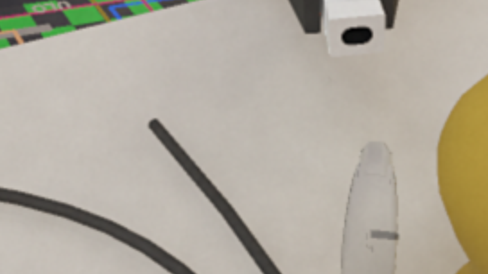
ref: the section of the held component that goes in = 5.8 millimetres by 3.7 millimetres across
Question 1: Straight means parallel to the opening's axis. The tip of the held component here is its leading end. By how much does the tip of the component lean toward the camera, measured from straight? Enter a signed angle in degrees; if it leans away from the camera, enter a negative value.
6°

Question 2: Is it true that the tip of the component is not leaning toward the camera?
No

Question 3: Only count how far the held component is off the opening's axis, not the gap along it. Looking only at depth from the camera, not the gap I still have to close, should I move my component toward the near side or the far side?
Toward the near side.

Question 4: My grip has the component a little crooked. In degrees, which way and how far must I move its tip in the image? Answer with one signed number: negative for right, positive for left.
14°

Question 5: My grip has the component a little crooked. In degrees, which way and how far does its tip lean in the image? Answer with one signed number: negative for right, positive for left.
-14°

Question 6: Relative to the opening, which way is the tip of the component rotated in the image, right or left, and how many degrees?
Right, 14 degrees
